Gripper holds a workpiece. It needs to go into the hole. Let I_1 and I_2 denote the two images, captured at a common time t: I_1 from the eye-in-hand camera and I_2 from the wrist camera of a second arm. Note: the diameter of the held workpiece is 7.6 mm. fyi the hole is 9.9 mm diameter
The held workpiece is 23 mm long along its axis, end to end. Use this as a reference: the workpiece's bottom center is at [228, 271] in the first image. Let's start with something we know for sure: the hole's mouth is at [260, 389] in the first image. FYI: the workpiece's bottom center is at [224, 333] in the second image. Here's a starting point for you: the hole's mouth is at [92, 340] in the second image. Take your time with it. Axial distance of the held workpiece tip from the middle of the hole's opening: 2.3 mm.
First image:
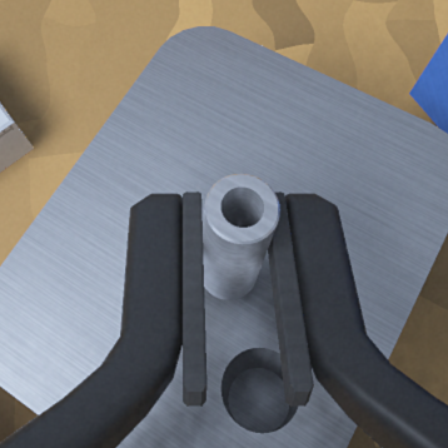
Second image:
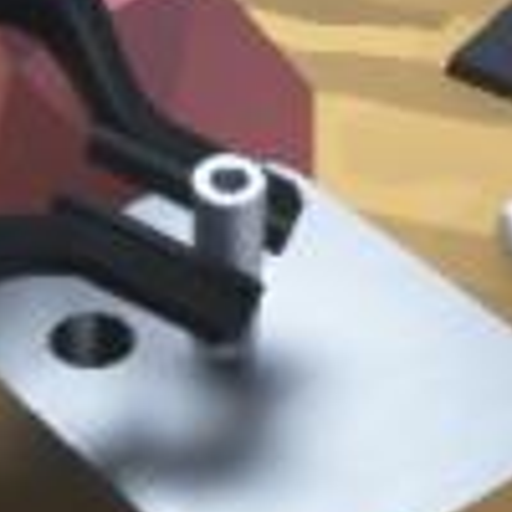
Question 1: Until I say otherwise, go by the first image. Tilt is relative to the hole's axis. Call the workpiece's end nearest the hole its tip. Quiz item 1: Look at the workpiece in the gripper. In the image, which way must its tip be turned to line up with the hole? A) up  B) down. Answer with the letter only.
A
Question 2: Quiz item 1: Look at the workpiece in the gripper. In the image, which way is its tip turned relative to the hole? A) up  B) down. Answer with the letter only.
B
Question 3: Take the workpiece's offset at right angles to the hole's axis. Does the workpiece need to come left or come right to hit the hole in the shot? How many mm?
Right, 3.5 mm
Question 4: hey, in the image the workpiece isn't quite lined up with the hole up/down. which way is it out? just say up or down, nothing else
up
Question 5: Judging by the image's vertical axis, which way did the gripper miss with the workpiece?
Up
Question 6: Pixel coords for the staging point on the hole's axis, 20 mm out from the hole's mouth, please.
[262, 376]
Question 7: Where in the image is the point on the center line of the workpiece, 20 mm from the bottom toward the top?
[240, 217]
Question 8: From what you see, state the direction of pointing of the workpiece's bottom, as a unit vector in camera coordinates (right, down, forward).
[0.00, 0.49, 0.87]
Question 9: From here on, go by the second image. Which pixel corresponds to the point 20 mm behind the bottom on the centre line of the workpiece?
[228, 200]
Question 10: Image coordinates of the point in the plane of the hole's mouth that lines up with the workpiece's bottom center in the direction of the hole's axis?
[223, 349]
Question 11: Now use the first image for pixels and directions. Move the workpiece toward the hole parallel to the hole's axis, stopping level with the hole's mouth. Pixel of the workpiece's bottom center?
[228, 275]
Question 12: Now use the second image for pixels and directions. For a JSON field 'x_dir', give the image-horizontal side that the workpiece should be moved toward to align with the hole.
left
